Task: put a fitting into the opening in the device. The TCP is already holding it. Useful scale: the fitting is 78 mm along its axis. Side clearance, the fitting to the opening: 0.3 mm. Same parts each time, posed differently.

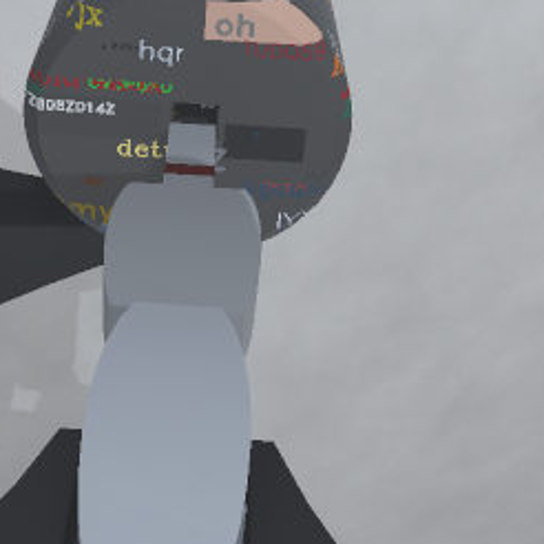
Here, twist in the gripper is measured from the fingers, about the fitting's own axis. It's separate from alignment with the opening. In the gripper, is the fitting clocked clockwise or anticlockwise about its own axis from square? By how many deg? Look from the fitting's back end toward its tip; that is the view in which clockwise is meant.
Clockwise, 1 deg

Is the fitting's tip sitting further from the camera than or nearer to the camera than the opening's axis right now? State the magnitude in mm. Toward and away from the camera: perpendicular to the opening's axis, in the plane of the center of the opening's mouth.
Nearer, 0.1 mm

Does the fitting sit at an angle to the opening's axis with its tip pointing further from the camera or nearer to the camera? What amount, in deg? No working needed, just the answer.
0 deg

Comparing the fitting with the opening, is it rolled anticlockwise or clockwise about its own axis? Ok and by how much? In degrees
0 deg

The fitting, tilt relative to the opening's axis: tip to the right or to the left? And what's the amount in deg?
0 deg

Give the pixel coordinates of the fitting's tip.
[191, 142]

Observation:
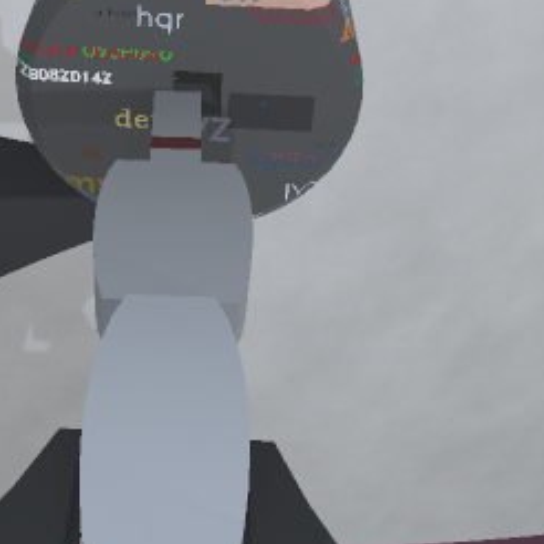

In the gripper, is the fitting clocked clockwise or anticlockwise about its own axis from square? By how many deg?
0 deg

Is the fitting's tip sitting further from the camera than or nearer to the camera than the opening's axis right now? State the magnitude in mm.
Further, 2.5 mm

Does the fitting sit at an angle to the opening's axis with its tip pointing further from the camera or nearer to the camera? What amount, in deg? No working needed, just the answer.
Nearer, 2 deg

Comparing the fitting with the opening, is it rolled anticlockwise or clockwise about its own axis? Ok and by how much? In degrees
0 deg

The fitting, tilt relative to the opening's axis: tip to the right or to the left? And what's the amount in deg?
Left, 2 deg

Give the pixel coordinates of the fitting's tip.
[177, 109]

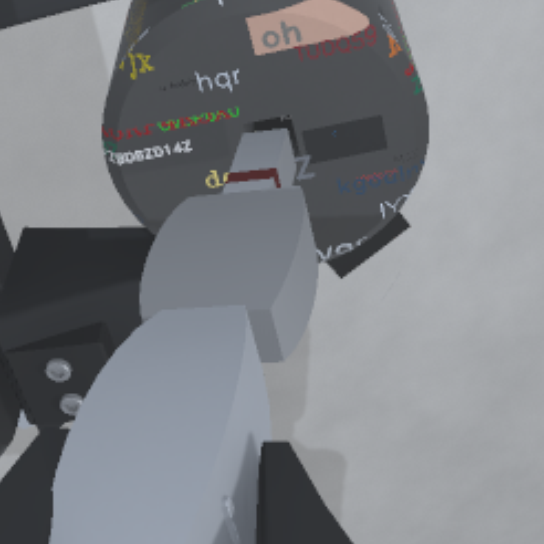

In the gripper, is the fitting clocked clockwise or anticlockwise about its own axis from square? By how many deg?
Anticlockwise, 17 deg

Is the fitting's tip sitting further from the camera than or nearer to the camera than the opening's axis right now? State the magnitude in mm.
Nearer, 1.7 mm

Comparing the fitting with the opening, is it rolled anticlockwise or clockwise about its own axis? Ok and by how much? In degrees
0 deg

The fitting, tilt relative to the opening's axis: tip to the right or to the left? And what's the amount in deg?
Right, 10 deg

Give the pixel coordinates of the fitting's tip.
[270, 149]

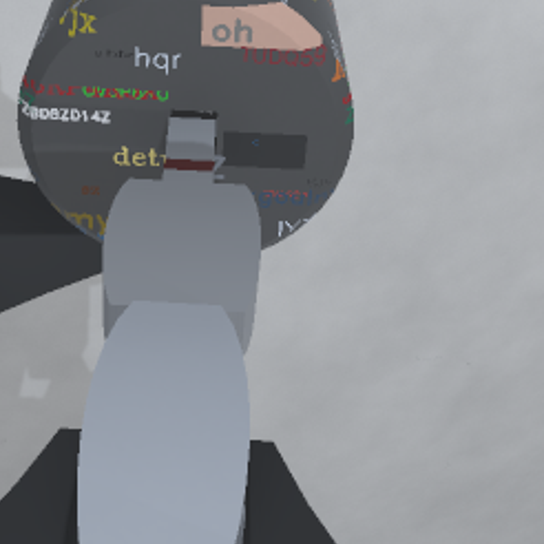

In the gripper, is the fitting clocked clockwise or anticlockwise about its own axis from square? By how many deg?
0 deg

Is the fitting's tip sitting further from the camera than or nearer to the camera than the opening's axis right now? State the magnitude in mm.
0.0 mm

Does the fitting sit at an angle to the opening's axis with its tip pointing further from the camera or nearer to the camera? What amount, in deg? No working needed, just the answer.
0 deg

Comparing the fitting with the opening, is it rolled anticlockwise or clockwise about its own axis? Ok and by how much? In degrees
0 deg

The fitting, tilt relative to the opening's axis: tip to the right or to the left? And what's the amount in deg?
0 deg

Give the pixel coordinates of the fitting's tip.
[191, 137]

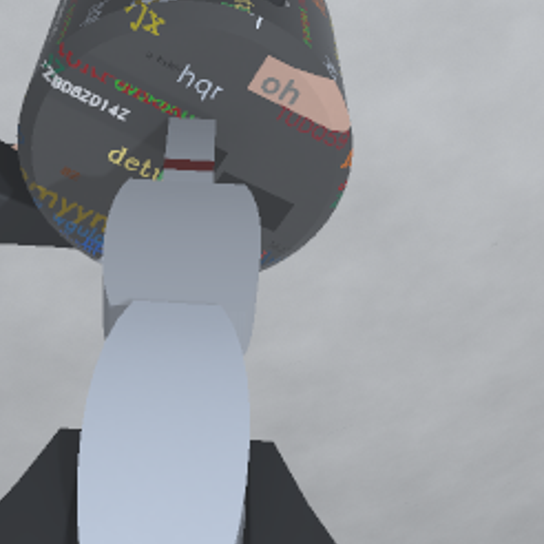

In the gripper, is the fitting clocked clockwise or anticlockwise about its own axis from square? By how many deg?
0 deg

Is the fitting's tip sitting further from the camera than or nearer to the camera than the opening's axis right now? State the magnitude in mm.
Nearer, 3.8 mm

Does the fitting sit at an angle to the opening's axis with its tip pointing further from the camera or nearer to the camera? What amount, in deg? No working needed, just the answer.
0 deg

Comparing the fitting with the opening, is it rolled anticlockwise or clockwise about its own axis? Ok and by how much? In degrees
Anticlockwise, 26 deg

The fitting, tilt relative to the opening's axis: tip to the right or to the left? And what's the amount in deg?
0 deg

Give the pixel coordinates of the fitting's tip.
[191, 137]

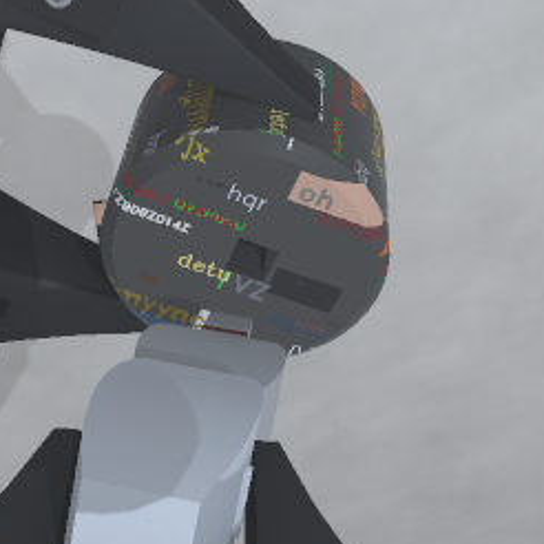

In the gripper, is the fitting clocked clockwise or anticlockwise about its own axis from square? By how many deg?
Clockwise, 6 deg

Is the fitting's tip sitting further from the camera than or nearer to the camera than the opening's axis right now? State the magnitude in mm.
Nearer, 0.7 mm

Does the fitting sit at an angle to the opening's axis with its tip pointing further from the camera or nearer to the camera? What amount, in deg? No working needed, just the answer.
Further, 30 deg

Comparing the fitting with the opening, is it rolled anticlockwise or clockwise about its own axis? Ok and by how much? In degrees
Anticlockwise, 14 deg

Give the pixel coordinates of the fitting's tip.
[228, 335]

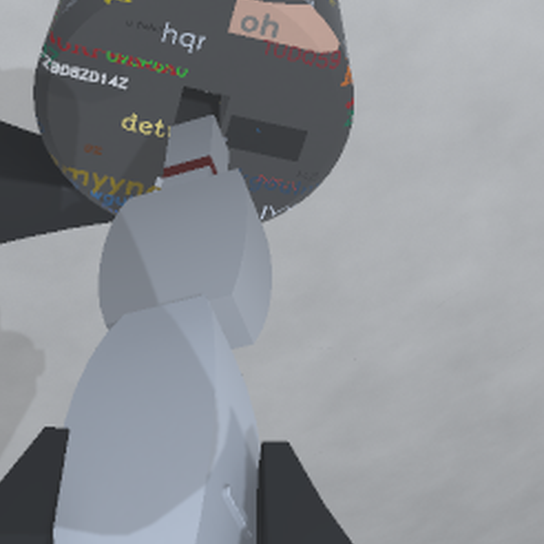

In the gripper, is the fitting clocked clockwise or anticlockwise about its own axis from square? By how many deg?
Anticlockwise, 23 deg

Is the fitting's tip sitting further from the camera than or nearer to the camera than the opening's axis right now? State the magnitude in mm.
Nearer, 1.4 mm

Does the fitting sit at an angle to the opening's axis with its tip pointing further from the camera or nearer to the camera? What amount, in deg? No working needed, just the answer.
Further, 2 deg

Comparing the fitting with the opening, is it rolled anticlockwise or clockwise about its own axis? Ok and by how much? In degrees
Anticlockwise, 33 deg

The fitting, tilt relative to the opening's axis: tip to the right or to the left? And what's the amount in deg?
Right, 1 deg

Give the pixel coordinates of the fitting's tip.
[199, 138]

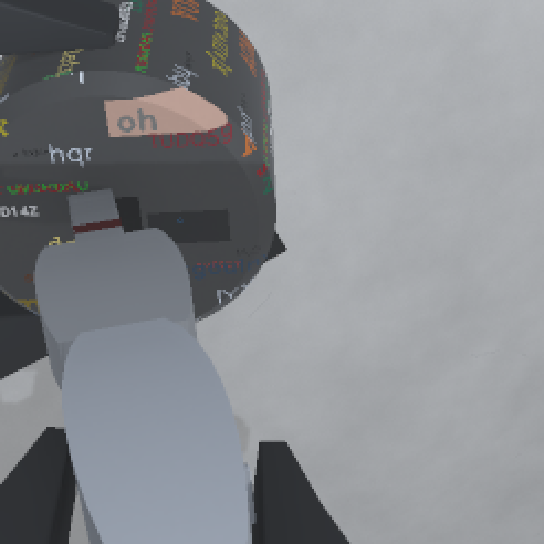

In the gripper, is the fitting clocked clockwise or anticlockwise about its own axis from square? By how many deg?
Anticlockwise, 9 deg

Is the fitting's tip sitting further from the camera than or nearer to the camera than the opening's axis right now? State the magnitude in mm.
Nearer, 1.2 mm

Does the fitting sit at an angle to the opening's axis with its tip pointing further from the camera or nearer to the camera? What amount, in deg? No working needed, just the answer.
Further, 14 deg

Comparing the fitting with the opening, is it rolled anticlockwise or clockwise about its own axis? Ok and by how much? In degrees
Anticlockwise, 1 deg

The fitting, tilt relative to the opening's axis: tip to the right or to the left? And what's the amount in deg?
Left, 10 deg

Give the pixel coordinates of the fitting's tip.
[92, 211]
